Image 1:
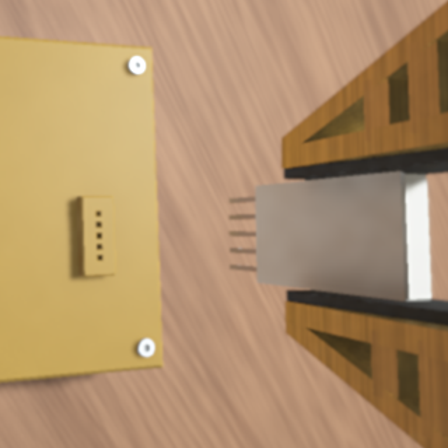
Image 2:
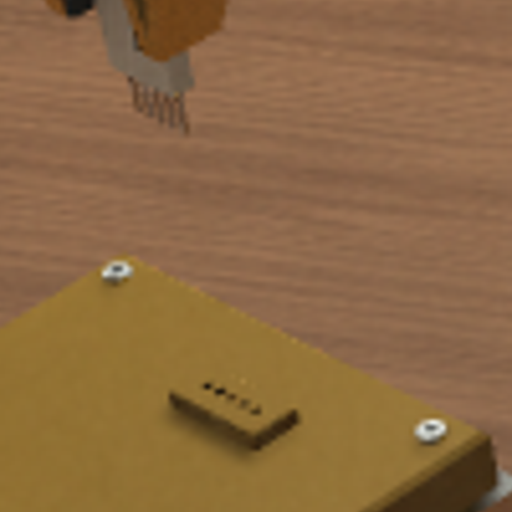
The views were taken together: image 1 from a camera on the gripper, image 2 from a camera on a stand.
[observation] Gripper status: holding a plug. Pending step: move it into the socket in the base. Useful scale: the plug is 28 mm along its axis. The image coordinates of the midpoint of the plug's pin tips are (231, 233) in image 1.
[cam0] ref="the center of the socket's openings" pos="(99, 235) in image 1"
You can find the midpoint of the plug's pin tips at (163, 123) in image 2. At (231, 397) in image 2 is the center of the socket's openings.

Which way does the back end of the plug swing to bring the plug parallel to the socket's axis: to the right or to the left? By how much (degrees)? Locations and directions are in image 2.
0.0 deg
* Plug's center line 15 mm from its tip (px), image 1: (312, 234)
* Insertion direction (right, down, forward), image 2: [0.20, 0.81, 0.55]

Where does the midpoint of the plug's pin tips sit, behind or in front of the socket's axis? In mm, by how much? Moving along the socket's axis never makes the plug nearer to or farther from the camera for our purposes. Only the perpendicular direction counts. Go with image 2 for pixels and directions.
0.5 mm behind
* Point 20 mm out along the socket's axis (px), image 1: (147, 237)
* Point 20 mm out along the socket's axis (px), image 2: (204, 276)

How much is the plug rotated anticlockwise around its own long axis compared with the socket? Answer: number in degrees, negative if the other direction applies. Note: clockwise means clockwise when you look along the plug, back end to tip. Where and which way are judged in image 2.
-1.8
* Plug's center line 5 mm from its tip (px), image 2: (155, 90)
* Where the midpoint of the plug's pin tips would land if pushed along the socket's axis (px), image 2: (225, 397)
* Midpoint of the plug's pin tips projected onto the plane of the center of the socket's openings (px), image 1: (97, 232)
